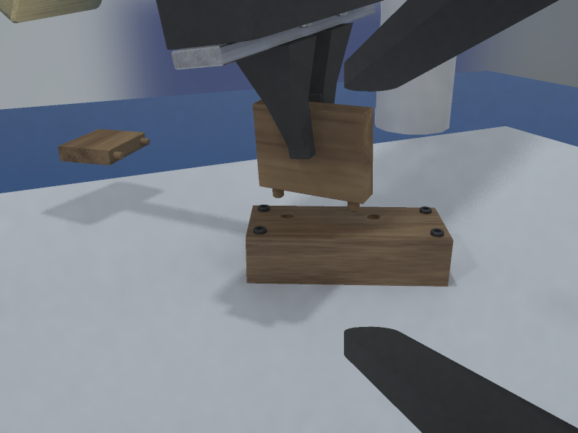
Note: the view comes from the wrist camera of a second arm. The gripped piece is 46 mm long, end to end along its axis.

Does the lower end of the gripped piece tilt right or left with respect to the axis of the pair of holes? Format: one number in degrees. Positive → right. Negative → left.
3.1

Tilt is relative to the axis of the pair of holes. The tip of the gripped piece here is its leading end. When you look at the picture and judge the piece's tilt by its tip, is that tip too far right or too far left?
The tip is too far right.

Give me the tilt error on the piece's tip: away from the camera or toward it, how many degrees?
Away from the camera, 4.5°

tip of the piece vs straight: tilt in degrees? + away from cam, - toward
+4.5°

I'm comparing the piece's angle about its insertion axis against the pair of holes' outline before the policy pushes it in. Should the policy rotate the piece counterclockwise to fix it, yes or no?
Yes.

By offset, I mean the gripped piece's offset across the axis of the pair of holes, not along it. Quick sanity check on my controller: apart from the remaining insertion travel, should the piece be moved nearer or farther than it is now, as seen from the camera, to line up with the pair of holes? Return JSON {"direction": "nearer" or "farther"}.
{"direction": "nearer"}

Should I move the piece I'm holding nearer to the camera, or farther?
I should move it nearer.

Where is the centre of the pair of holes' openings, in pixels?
(330, 216)

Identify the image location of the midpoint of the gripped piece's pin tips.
(314, 202)

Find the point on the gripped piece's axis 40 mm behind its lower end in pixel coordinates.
(311, 118)

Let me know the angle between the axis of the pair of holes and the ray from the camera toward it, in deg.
67.7°

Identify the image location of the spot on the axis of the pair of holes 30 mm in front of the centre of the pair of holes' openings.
(332, 151)

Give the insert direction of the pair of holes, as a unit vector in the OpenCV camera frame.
[0.00, 0.93, 0.37]

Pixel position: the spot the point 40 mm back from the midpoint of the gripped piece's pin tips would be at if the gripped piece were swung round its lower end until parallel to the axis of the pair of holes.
(316, 116)

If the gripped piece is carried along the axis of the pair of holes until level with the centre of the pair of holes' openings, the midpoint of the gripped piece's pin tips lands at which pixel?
(314, 209)
